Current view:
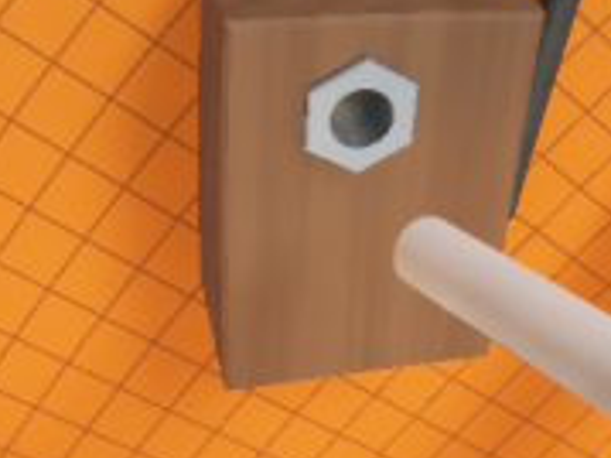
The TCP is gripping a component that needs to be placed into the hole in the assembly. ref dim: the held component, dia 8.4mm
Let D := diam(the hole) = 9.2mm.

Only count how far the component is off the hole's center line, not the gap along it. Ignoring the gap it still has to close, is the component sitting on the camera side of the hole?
No
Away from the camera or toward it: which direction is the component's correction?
Toward the camera.
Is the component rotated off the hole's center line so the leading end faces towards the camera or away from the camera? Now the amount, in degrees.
Away, 5°
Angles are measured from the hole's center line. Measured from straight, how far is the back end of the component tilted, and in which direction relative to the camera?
5°, toward the camera
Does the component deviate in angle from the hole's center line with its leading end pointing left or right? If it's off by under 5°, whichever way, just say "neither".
Left
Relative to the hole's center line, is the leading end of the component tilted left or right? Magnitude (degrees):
Left, 19°
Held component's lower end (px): (423, 250)
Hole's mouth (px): (362, 119)
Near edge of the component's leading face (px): (410, 224)
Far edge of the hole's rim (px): (373, 144)
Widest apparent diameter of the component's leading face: 71 px
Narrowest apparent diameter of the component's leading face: 55 px
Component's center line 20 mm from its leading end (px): (521, 310)
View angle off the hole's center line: 31°
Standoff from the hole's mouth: 29.3 mm
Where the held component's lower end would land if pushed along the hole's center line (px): (369, 133)
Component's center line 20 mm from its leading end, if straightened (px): (473, 355)
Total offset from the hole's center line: 2.6 mm
